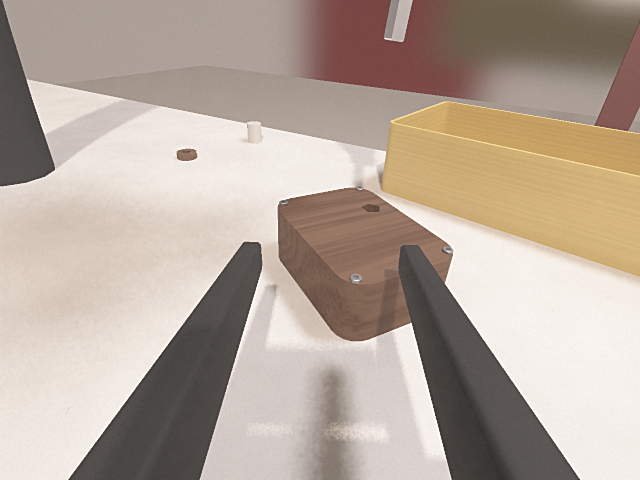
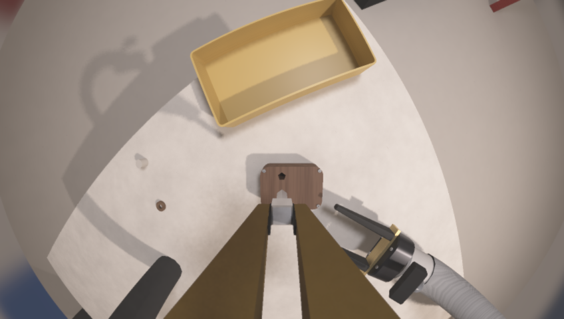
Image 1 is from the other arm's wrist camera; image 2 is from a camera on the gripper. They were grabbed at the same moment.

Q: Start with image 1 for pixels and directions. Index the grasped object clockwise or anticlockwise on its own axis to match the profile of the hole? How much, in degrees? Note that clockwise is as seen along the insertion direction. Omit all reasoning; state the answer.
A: 0°
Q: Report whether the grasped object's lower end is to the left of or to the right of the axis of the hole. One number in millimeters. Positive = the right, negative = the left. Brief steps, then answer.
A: Tip at (394, 40), hole at (371, 208)
Gap along the axis ≈ 82.7 mm
Pushed straight in, it lands at (372, 207)
Its miss has a component of 1.0 px to the right
Scale that way ≈ 1.8 px/mm
Offset = 1.0 / 1.8 = 0.6 mm
Answer: +0.6
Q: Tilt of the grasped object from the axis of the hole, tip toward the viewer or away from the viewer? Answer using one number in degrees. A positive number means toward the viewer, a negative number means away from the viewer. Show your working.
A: If it were straight, the grasped object would be seen about 87° from end-on
It's seen about 91° from end-on
Its tail end leans 91 - 87 = 4° away from the viewer, so its tip points toward the viewer
Answer: +4
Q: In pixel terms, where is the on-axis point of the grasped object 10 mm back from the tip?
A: (399, 14)
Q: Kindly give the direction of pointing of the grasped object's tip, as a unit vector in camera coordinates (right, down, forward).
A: [-0.13, 0.87, 0.48]
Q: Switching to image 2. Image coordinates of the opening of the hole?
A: (281, 176)
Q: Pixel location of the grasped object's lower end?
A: (282, 194)
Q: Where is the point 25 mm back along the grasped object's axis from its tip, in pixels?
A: (282, 199)
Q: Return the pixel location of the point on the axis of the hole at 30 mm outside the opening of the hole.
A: (281, 181)
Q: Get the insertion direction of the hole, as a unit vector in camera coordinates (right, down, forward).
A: [0.00, -0.14, 0.99]
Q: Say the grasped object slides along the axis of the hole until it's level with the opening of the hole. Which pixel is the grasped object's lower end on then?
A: (281, 175)
